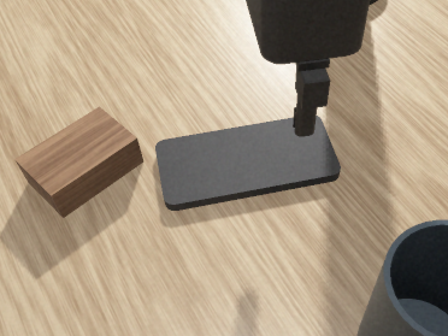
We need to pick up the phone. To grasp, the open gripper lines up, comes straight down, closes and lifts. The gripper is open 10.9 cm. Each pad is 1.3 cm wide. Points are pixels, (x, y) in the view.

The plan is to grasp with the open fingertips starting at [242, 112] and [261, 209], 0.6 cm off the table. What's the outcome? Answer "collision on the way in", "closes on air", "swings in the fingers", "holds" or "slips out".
holds
